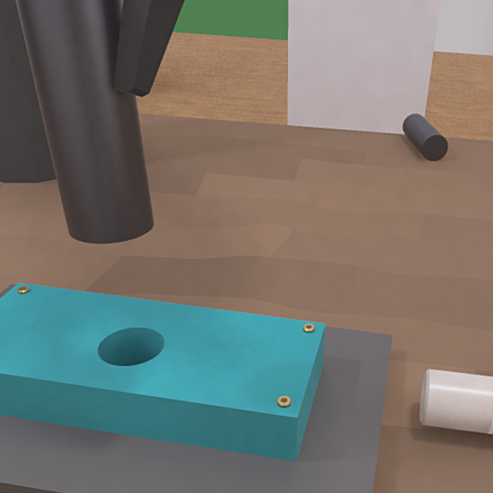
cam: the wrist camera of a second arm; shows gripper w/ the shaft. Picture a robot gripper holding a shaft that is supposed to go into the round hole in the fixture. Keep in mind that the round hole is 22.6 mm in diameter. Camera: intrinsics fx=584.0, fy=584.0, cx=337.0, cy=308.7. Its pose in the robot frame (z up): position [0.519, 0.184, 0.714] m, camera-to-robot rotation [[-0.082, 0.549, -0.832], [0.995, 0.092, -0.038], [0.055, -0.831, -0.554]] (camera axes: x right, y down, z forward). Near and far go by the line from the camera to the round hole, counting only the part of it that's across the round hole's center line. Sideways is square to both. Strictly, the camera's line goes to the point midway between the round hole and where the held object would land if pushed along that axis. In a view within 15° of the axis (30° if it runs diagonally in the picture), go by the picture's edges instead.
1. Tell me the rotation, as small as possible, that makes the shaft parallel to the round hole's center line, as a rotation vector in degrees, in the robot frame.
[-2, 2, 0]

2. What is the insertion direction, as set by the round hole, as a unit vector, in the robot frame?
[0.00, 0.00, -1.00]

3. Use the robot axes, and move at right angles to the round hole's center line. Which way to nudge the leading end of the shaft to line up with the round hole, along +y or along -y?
-y

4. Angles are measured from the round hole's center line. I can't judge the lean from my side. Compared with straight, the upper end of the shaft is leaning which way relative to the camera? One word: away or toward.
away

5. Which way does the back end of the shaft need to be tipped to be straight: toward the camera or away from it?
The back end needs to be tipped toward the camera.

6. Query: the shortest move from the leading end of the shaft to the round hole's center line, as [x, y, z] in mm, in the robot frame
[-22.1, -11.4, 0.0]

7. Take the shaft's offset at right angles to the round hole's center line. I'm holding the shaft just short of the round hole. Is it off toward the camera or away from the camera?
It's off toward the camera.

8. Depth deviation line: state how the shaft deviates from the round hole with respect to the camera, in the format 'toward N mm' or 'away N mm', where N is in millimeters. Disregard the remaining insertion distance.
toward 24.9 mm

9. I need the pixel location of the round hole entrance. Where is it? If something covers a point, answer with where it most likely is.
(131, 345)

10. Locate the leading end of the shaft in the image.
(112, 226)

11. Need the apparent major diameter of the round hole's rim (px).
68 px

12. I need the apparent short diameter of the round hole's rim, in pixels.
37 px

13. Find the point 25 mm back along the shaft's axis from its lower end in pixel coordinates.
(94, 131)

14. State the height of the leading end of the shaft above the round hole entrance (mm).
58.0 mm

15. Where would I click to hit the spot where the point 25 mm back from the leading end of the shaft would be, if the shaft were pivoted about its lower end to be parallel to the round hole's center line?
(95, 132)

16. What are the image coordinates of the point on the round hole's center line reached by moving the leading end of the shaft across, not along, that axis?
(104, 191)

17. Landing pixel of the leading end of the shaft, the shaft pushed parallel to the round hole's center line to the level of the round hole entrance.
(140, 390)
